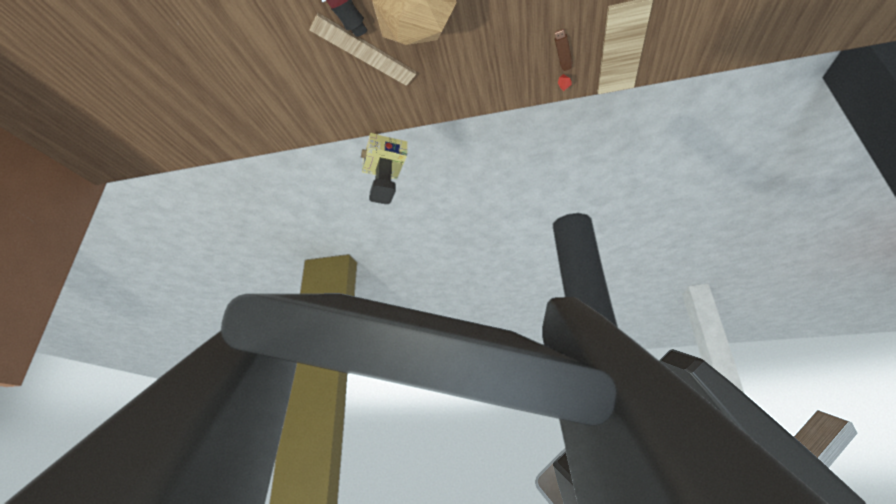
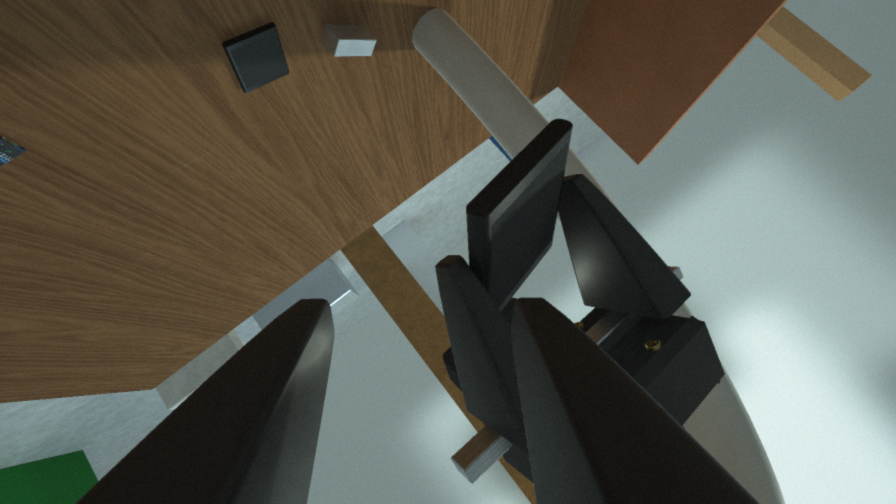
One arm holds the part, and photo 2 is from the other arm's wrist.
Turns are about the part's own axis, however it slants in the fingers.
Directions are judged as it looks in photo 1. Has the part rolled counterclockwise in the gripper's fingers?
No
